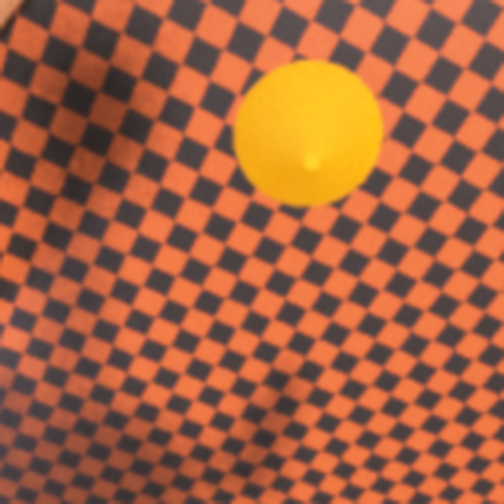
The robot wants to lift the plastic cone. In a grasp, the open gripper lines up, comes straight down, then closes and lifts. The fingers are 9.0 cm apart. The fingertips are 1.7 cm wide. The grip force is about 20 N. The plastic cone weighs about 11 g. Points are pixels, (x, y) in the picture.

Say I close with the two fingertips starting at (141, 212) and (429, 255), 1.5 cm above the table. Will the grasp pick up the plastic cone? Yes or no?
No
